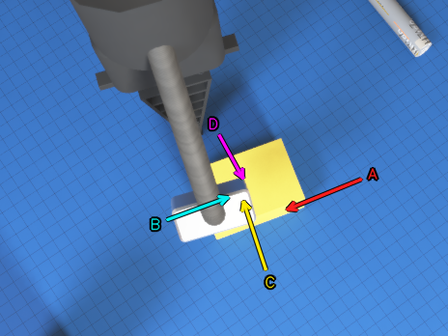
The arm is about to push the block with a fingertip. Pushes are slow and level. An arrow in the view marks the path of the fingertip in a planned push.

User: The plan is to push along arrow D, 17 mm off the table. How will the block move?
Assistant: It slides along with almost no turn.

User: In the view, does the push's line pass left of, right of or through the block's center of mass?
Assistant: Through it

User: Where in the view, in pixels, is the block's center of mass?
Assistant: (248, 189)

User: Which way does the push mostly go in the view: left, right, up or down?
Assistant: down

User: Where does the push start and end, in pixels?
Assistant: From (219, 135) to (242, 177)
